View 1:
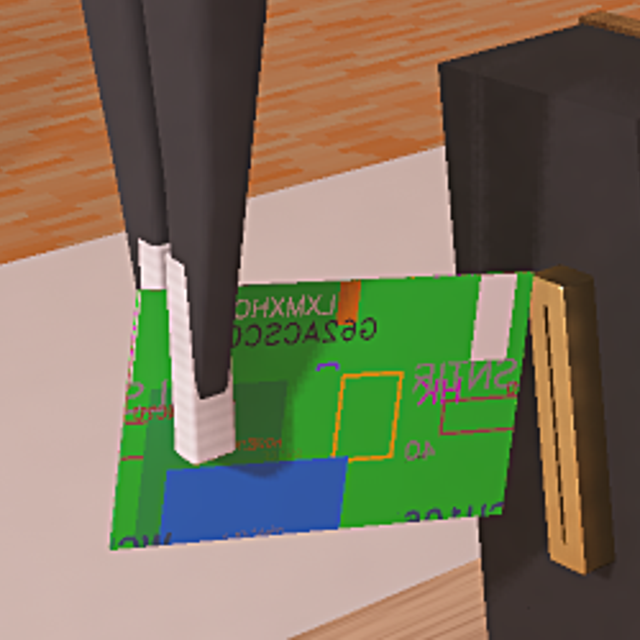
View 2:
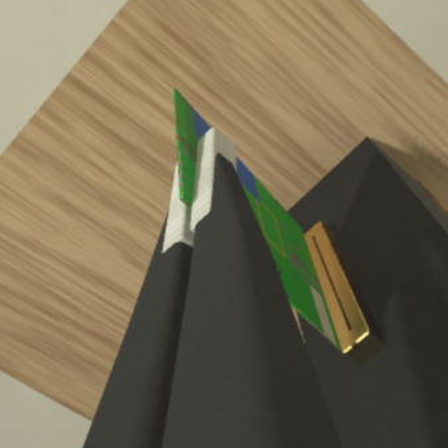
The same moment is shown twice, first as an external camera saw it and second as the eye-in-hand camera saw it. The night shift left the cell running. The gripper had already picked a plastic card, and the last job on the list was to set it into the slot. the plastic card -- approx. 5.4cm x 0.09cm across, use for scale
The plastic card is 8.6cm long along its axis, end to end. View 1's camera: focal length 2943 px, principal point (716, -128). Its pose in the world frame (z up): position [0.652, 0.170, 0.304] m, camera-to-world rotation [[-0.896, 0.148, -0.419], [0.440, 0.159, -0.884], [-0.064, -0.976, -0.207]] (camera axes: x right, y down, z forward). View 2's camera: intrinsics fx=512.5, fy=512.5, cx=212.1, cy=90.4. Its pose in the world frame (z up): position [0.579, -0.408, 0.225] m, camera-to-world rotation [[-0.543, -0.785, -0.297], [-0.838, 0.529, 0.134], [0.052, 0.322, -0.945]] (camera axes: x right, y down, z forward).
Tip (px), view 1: (517, 393)
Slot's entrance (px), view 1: (555, 426)
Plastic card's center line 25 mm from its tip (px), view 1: (408, 401)
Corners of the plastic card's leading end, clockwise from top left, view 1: (532, 277), (533, 278), (502, 507), (501, 506)
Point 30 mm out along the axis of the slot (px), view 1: (440, 469)
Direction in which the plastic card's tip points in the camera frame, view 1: [0.86, 0.03, 0.51]
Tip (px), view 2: (319, 283)
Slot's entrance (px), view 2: (329, 277)
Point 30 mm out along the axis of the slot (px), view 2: (275, 234)
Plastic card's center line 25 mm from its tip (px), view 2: (284, 246)
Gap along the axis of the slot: 9.3 mm
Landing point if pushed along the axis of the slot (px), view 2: (336, 296)
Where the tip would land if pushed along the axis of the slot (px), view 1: (552, 380)
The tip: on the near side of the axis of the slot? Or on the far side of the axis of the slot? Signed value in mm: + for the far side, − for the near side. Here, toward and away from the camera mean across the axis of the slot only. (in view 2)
-9.6
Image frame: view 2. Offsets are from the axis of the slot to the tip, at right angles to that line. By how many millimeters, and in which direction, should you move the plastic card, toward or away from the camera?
9.6 mm away from the camera
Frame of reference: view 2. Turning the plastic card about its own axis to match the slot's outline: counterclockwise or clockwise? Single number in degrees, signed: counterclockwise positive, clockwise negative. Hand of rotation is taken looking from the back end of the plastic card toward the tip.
5.9
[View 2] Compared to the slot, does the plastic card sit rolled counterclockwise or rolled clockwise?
Clockwise
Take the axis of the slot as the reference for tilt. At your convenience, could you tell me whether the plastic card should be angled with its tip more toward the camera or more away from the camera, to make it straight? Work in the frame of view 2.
Toward
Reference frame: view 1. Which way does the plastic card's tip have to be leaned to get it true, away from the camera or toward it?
Away
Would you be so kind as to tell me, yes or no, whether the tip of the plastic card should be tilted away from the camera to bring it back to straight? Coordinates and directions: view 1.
Yes
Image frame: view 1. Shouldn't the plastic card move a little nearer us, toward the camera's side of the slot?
No
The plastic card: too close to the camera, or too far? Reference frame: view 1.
Too close
